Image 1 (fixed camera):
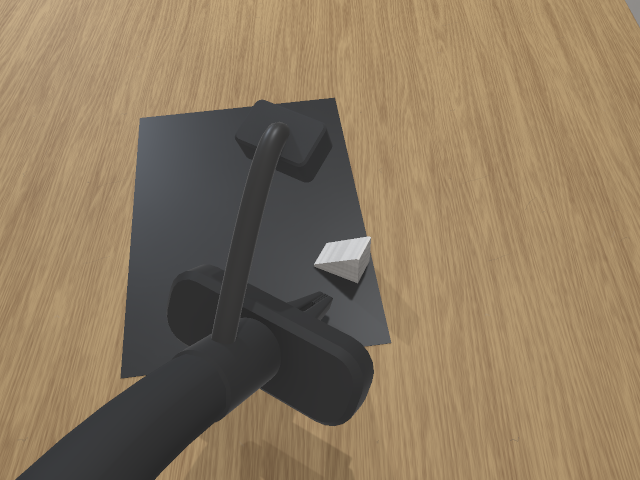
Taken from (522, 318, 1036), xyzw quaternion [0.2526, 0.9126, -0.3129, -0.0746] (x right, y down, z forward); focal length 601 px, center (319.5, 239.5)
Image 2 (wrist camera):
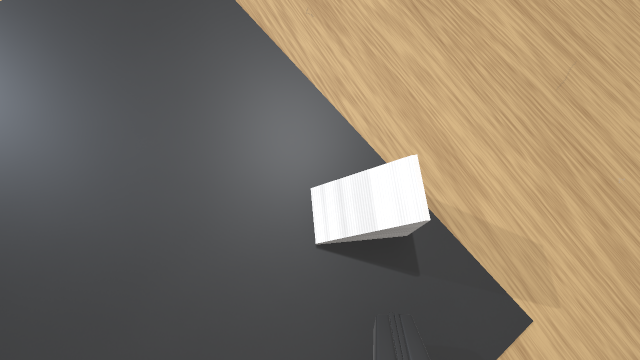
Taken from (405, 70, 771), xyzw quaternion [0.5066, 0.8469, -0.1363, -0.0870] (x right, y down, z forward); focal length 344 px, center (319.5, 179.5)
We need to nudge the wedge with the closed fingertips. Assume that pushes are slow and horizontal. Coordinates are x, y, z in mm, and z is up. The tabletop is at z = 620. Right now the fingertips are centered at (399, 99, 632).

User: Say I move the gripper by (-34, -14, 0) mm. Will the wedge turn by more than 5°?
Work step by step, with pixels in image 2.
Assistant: The push goes from (391, 320) to (394, 223).
In image 2, it goes mostly up.
The center of mass is at (374, 204).
The push's line passes right of the center of mass.
Pushing up, right of the center of mass, turns it counterclockwise.
Answer: Yes
